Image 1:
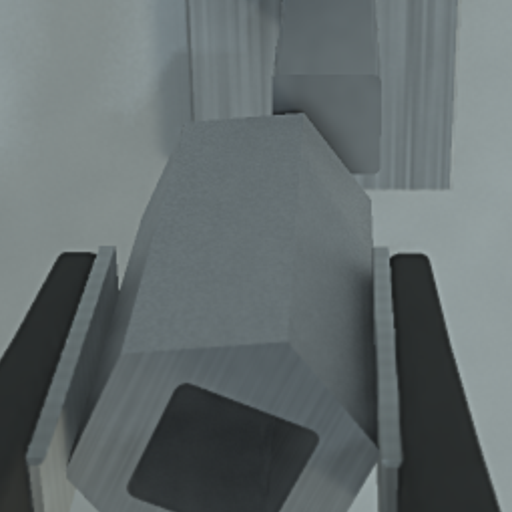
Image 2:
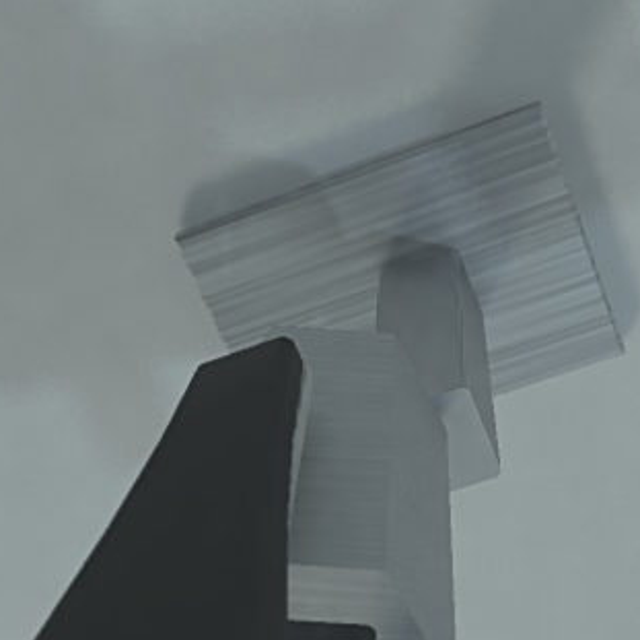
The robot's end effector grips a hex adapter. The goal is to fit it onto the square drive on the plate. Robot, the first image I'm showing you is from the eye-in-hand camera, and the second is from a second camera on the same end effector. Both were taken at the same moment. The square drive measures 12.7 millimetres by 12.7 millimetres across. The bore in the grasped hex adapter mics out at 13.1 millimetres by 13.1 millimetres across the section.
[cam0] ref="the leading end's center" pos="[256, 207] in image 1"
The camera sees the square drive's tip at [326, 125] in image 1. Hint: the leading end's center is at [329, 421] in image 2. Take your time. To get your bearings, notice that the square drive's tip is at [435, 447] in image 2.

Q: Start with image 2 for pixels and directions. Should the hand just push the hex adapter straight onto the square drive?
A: Not yet. Twist the hex adapter 25° anticlockwise, as seen from its rear end. Move the hex adapter 12.6 mm to the right and 3.6 mm away from the viewer. Then slide it straight on.
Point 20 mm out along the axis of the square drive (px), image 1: [324, 207]
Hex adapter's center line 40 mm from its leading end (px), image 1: [227, 421]
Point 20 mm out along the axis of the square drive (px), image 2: [437, 543]
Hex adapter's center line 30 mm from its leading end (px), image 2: [309, 573]
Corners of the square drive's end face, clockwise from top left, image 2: [365, 419], [467, 385], [503, 475], [404, 506]
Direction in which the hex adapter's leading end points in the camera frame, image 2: [0.00, -0.40, 0.92]
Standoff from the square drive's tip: 1.6 mm
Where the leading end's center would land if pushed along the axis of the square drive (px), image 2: [330, 415]
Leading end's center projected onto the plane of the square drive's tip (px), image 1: [257, 201]
